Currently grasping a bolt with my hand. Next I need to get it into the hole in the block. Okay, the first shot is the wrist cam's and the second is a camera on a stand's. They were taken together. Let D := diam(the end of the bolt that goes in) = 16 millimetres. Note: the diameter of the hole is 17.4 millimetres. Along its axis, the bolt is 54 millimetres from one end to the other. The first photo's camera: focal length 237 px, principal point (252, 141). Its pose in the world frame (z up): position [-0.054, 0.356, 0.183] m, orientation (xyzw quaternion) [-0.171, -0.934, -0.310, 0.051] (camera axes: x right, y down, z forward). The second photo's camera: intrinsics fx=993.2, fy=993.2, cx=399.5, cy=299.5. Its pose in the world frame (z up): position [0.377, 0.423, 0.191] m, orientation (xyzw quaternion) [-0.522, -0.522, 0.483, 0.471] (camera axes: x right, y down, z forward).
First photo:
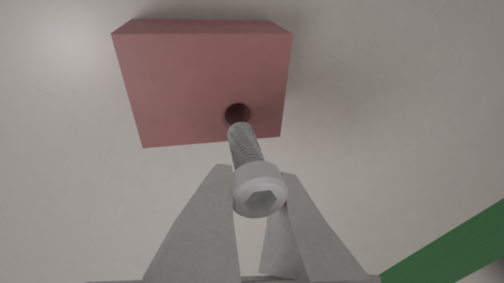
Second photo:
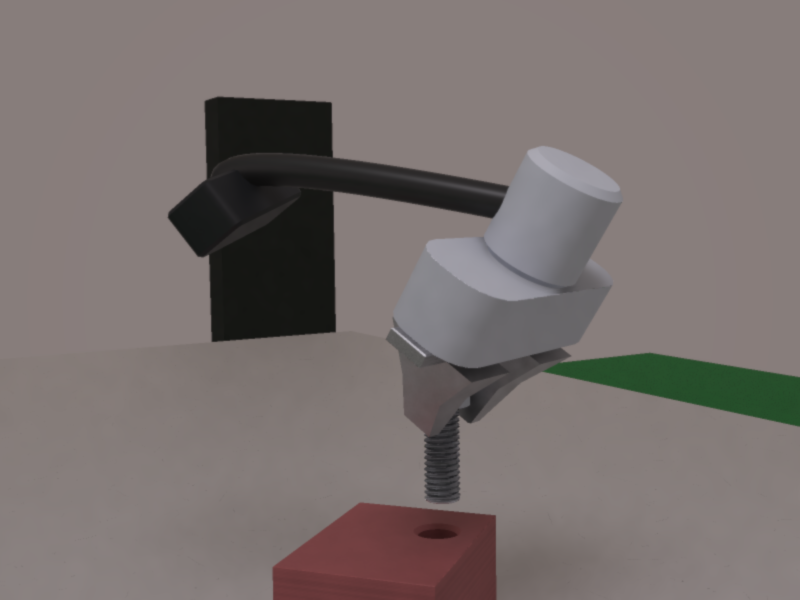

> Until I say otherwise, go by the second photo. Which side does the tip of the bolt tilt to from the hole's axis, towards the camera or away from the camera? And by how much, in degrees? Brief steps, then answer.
If it were straight, the bolt would be seen about 74° from end-on
It's seen about 74° from end-on
Its rear end leans 74 - 74 = 0°
Answer: 0°
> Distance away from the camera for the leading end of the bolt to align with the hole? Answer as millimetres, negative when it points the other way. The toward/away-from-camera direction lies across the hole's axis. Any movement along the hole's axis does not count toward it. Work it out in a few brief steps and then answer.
The second photo: tip at (442, 499), hole at (437, 531)
The first photo: tip at (240, 132), hole at (238, 116)
Let g be the gap along the axis, d the offset away from the second photo's camera, and s the offset to the right in the second photo
s ≈ 2.3 mm
In the second photo it looks 13.6 mm out along the axis: 0.95 g + 0.31 d = 13.6
In the first photo it looks -2.0 mm across the axis (right is positive): 1.0 d + 0.03 s = -2.0
Solving: g = 15.0 mm, d = -2.1 mm
Answer: +2.1
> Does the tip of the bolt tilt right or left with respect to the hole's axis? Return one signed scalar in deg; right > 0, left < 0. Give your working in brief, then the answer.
Tip at (442, 499)
20 mm back along its center line: (442, 454)
If it were straight, that would be at (442, 454)
The difference has a component of 0.0 px left
At about 2.3 px/mm, that's 0.0 / 2.3 = 0.0 mm
Its rear end leans asin(0.0 / 20) = 0° that way
Answer: 0
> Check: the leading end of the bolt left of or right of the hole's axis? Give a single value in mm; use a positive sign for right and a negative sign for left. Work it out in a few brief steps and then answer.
Tip at (442, 499), hole at (437, 531)
Gap along the axis ≈ 15.0 mm
Pushed straight in, it lands at (442, 532)
Its miss has a component of 5.2 px right
Scale that way ≈ 2.27 px/mm
Offset = 5.2 / 2.27 = 2.3 mm
Answer: +2.3
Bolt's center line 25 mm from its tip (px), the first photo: (247, 158)
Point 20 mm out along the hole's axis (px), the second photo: (437, 486)
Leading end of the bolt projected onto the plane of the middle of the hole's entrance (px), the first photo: (236, 120)
